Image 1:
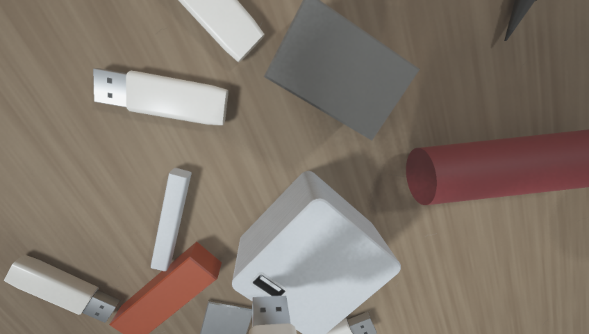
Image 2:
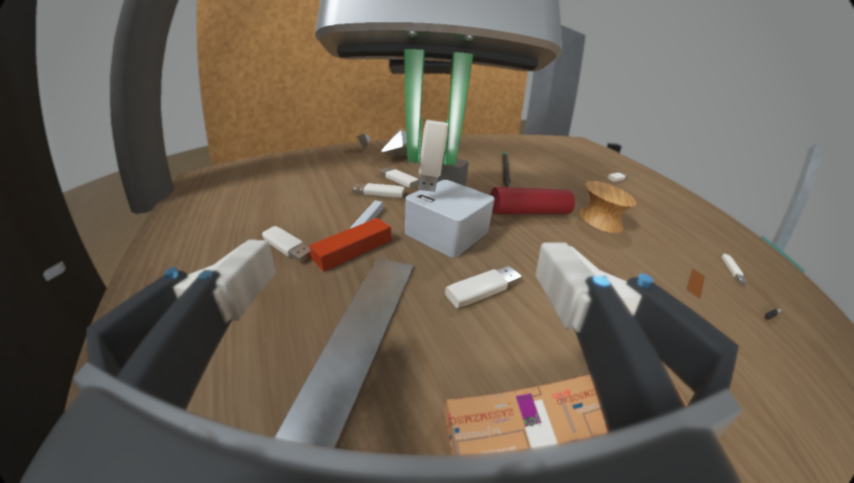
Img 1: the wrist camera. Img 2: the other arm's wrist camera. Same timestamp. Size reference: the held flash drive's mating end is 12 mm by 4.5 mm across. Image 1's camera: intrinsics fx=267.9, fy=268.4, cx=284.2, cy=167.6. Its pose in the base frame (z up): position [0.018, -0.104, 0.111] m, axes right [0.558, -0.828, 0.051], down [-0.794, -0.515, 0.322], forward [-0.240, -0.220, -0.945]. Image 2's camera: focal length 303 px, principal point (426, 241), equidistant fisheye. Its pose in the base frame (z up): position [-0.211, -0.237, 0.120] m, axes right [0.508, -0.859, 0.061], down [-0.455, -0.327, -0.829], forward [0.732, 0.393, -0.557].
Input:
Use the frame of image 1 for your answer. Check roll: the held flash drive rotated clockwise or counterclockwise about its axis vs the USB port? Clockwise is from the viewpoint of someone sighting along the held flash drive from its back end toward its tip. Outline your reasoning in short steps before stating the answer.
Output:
Across its tip, its midline runs from (252, 301) to (285, 299)
Matched to the USB port, that would run from (256, 293) to (281, 307)
So it's rolled about 38° counterclockwise
So: Counterclockwise
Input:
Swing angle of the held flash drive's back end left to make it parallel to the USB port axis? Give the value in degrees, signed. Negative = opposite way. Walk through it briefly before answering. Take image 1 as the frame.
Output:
Tip at (269, 300)
10 mm back along its center line: (271, 326)
If it were straight, that would be at (269, 325)
The difference has a component of 2.3 px right
At about 3.11 px/mm, that's 2.3 / 3.11 = 0.7 mm
Its back end leans asin(0.7 / 10) = 4° that way, so its tip points left
So: 4
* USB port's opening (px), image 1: (269, 286)
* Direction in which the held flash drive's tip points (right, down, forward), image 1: [-0.12, -0.37, 0.92]
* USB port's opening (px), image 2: (426, 198)
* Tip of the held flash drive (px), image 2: (426, 189)
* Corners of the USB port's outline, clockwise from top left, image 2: (416, 196), (421, 194), (435, 200), (430, 202)
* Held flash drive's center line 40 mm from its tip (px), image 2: (435, 134)
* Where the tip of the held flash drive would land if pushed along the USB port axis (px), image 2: (426, 198)
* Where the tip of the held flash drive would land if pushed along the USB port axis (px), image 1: (269, 286)
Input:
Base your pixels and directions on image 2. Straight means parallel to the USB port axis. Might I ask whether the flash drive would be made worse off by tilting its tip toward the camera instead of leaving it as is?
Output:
No
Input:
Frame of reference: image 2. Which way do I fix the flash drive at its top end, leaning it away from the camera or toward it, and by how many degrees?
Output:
Away from the camera, 3°
